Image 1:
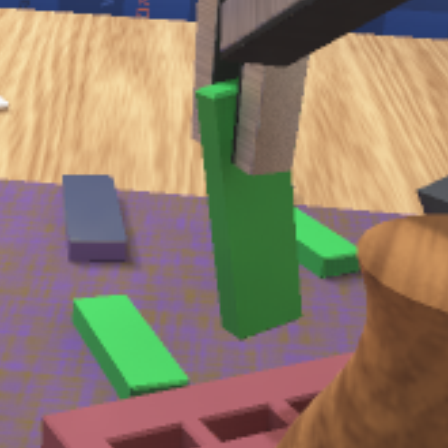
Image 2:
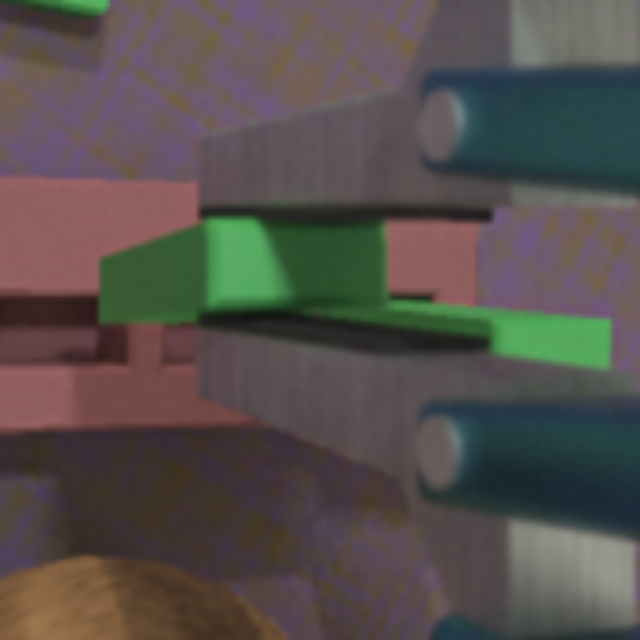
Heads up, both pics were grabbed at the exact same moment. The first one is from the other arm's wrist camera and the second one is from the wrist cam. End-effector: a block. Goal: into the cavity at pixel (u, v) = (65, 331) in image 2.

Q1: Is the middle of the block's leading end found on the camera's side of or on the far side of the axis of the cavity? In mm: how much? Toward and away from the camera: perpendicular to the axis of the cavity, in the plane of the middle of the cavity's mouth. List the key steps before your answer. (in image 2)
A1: Image 2: tip at [164, 290], cavity at [65, 331]
Image 1: tip at [262, 325], cavity at [246, 421]
Let g be the gap along the axis, d the offset away from image 2's camera, and s the offset downward in image 2
s ≈ -6.6 mm
In image 2 it looks 10.1 mm out along the axis: 0.33 g + 0.94 d + 0.05 s = 10.1
In image 1 it looks 20.6 mm out along the axis: 0.86 g + 0.22 d - 0.47 s = 20.6
Solving: g = 19.2 mm, d = 4.3 mm
Answer: 4.3 mm to the far side
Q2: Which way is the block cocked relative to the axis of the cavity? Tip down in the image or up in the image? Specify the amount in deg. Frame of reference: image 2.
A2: 4 deg down
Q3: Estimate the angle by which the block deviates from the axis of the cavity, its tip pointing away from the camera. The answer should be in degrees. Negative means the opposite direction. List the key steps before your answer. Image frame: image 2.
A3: Tip at [164, 290]
50 mm back along its center line: [294, 264]
If it were straight, that would be at [384, 316]
The difference has a component of 91.8 px towards the camera
At about 10.51 px/mm, that's 91.8 / 10.51 = 8.7 mm
Its tail end leans asin(8.7 / 50) = 10° that way, so its tip points away from the camera
Answer: +10
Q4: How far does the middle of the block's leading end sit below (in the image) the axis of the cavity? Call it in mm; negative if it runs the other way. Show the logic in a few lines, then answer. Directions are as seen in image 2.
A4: Tip at [164, 290], cavity at [65, 331]
Gap along the axis ≈ 19.4 mm
Pushed straight in, it lands at [106, 284]
Its miss has a component of 53.8 px up in the image
Scale that way ≈ 8.13 px/mm
Offset = 53.8 / 8.13 = 6.6 mm
Answer: -6.6
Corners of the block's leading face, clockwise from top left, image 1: [227, 330], [282, 310], [297, 319], [241, 340]
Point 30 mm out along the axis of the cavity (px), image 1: [260, 294]
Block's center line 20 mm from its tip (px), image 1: [254, 237]
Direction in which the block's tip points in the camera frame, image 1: [0.11, 0.87, 0.47]
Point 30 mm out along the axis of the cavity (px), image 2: [155, 350]
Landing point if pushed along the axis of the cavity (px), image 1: [253, 403]
